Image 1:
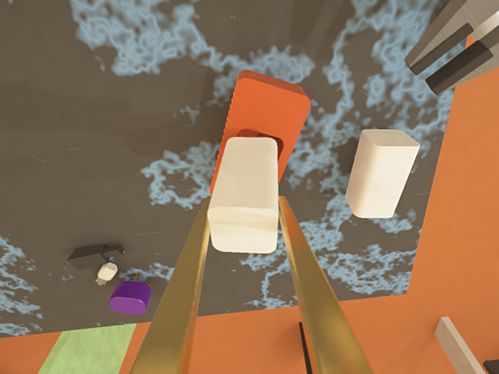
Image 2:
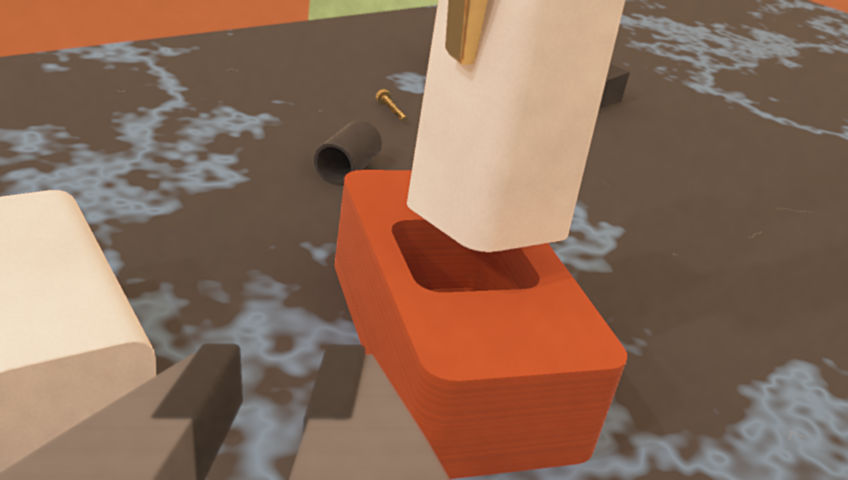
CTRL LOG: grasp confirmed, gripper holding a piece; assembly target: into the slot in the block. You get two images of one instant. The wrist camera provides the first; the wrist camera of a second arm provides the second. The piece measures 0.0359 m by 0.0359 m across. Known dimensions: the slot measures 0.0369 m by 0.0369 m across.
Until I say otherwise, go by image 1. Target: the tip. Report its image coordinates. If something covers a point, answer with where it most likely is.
(251, 158)

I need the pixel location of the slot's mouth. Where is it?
(256, 154)

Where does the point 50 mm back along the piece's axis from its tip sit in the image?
(246, 206)

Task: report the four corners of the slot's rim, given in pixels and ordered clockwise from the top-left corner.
(239, 126), (286, 139), (270, 179), (227, 168)

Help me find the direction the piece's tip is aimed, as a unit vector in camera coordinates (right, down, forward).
[0.07, -0.64, 0.77]

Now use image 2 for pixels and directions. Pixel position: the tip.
(486, 219)

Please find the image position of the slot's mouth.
(464, 252)

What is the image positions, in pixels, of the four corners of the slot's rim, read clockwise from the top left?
(386, 220), (500, 218), (547, 288), (420, 293)

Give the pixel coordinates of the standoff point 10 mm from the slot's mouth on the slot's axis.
(470, 222)

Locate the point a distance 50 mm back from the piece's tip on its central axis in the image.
(522, 39)

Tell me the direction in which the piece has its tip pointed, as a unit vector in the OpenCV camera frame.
[-0.15, 0.90, 0.40]

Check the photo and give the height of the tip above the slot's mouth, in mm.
12 mm

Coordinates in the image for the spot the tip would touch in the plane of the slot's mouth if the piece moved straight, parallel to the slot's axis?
(478, 255)

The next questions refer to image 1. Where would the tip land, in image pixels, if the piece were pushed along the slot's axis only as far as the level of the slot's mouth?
(251, 151)

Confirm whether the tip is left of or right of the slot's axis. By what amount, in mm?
left, 3 mm

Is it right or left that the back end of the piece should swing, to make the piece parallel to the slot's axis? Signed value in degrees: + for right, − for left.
4

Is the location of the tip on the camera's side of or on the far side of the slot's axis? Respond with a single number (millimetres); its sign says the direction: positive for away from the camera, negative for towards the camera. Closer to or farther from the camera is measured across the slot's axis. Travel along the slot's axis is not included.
-3

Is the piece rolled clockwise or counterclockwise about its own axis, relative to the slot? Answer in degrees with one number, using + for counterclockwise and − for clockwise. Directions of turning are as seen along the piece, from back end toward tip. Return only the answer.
17

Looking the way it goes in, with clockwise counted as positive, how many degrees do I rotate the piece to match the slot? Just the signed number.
+17

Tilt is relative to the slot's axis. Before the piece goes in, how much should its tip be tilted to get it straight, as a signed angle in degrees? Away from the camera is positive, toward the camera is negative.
+6°

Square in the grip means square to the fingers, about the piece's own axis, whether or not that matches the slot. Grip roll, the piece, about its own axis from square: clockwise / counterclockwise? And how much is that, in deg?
0°
